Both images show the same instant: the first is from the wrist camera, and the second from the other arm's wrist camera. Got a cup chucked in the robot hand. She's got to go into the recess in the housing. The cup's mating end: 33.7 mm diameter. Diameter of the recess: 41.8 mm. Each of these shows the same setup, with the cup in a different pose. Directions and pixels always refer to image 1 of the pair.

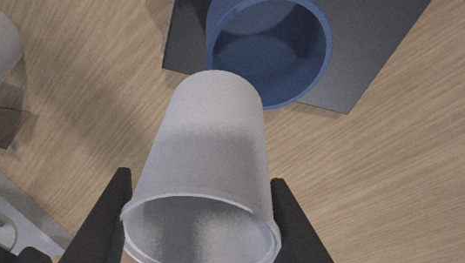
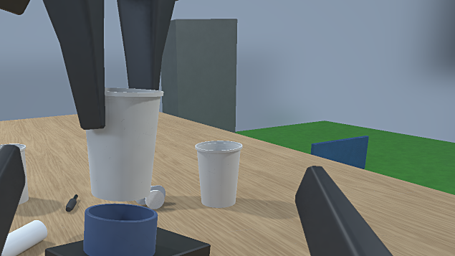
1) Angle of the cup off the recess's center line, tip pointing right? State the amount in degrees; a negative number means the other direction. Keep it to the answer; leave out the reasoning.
6
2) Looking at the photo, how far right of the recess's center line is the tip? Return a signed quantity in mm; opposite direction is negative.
-20.7
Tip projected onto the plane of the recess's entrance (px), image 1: (215, 84)

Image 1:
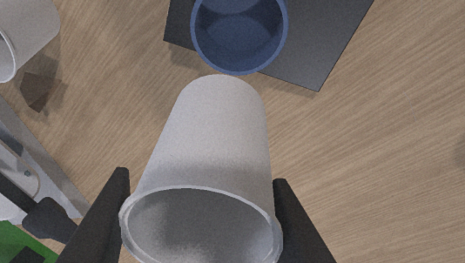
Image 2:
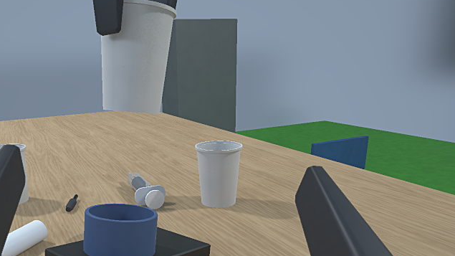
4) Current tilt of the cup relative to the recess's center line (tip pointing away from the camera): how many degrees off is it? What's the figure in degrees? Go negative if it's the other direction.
0
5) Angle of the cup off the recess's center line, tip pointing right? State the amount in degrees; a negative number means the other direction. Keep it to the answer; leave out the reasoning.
0
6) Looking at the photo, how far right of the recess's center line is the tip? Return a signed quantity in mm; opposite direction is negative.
-1.9
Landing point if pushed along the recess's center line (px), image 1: (232, 39)
